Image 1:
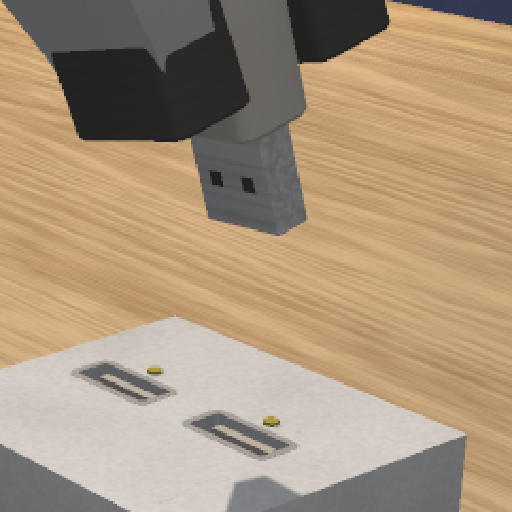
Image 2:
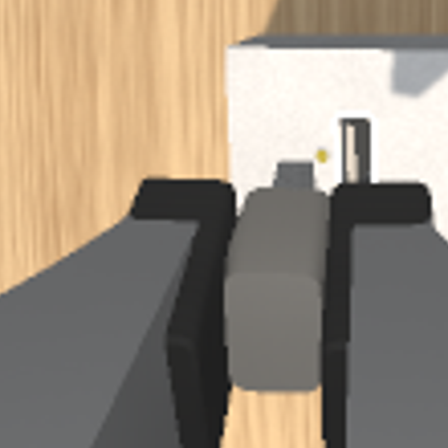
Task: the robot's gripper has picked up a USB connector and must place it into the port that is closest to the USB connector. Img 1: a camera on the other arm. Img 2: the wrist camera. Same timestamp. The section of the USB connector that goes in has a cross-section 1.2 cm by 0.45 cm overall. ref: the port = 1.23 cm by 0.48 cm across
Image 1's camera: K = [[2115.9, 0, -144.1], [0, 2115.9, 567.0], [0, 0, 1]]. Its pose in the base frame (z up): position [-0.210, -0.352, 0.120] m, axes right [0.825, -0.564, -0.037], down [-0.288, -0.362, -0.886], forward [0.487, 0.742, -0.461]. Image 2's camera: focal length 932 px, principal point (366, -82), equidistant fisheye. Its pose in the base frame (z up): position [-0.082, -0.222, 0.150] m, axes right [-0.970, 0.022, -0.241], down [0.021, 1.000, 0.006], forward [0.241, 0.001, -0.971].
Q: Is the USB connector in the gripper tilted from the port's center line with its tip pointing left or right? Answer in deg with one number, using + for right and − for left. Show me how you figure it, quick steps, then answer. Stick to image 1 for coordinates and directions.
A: Tip at (257, 219)
10 mm back along its center line: (239, 137)
If it were straight, that would be at (261, 132)
The difference has a component of 21.8 px left
At about 9.23 px/mm, that's 21.8 / 9.23 = 2.4 mm
Its back end leans asin(2.4 / 10) = 14° that way, so its tip points right
Answer: 14
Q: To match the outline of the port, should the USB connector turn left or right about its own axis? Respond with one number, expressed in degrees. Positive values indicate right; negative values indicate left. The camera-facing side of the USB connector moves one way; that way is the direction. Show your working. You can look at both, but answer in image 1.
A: Across its tip, its midline runs from (242, 228) to (272, 211)
Matched to the port, that would run from (242, 228) to (271, 211)
So it's rolled about 2° left
Answer: 2
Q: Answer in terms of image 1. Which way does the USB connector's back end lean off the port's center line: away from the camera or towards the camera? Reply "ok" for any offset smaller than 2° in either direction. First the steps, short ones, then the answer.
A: If it were straight, the USB connector would be seen about 72° from end-on
It's seen about 67° from end-on
Its back end leans 72 - 67 = 5° towards the camera, so its tip points away from the camera
Answer: Towards
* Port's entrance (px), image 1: (239, 434)
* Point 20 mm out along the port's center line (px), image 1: (247, 273)
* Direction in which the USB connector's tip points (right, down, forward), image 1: [0.29, 0.82, 0.49]
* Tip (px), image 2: (297, 204)
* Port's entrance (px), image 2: (355, 157)
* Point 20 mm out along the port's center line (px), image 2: (316, 194)
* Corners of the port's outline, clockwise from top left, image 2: (338, 117), (370, 118), (371, 196), (341, 195)
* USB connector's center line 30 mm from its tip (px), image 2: (275, 325)
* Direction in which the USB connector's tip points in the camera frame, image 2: [0.00, -0.10, 1.00]
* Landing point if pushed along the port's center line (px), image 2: (351, 153)
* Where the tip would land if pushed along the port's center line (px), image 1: (246, 434)
